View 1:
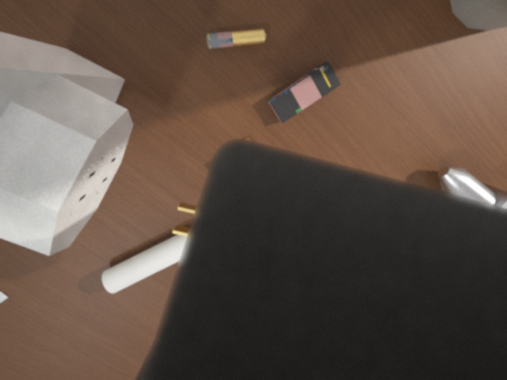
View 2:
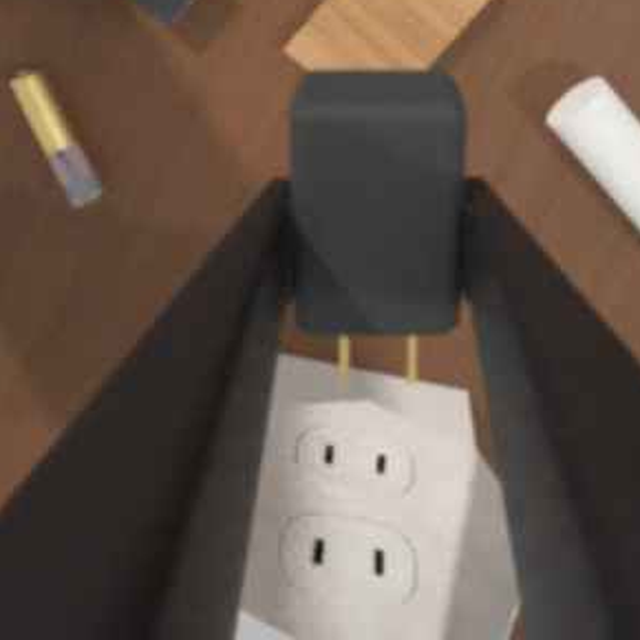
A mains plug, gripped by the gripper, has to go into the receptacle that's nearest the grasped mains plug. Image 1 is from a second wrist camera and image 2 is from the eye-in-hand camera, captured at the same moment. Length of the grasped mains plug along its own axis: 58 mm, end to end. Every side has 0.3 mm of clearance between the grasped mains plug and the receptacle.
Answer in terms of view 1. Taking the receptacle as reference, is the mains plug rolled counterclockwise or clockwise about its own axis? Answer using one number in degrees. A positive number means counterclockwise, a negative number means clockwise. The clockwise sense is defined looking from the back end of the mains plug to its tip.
2
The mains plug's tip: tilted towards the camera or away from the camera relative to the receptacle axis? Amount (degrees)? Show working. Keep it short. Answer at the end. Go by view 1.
If it were straight, the mains plug would be seen about 93° from end-on
It's seen about 85° from end-on
Its back end leans 93 - 85 = 8° towards the camera, so its tip points away from the camera
=> Away, 8 degrees
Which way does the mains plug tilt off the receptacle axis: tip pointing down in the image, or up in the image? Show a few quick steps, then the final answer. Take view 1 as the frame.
Tip at x=175, y=217
10 mm back along its center line: x=196, y=222
If it were straight, that would be at x=194, y=225
The difference has a component of 3.7 px up in the image
At about 2.04 px/mm, that's 3.7 / 2.04 = 1.8 mm
Its back end leans asin(1.8 / 10) = 10° that way, so its tip points down in the image
=> Down
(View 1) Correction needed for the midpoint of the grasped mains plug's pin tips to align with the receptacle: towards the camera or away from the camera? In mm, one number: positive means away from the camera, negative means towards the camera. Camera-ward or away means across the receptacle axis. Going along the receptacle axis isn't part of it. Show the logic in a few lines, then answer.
View 1: tip at x=175, y=217, receptacle at x=87, y=186
View 2: tip at x=377, y=376, receptacle at x=349, y=556
Let g be the gap along the axis, d the offset away from view 1's camera, and s the offset downward in view 1
s ≈ -2.9 mm
In view 1 it looks 41.5 mm out along the axis: 0.98 g + 0.21 d = 41.5
In view 2 it looks 30.8 mm out along the axis: 0.75 g + 0.64 d - 0.18 s = 30.8
Solving: g = 43.0 mm, d = -3.1 mm
=> 3.1
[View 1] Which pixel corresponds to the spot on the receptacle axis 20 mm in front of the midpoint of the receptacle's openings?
x=128, y=203
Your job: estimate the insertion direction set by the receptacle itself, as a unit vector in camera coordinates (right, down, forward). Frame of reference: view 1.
[-0.88, -0.43, -0.23]
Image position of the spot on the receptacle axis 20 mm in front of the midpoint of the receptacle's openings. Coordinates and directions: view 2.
x=370, y=475
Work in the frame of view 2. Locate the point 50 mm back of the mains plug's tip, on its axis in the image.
x=377, y=132
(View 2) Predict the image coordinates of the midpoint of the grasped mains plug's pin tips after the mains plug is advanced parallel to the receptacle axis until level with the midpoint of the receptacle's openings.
x=330, y=558
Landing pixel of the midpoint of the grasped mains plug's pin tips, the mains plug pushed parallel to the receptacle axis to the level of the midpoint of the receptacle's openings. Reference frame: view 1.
x=89, y=179
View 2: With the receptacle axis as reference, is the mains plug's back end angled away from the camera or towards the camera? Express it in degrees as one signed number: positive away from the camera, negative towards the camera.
-5
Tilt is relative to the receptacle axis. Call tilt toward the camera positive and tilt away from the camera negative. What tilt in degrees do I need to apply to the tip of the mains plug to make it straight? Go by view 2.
+5°
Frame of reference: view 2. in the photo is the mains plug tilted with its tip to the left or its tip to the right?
right
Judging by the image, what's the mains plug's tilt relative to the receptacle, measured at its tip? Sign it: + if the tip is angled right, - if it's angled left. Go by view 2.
12°
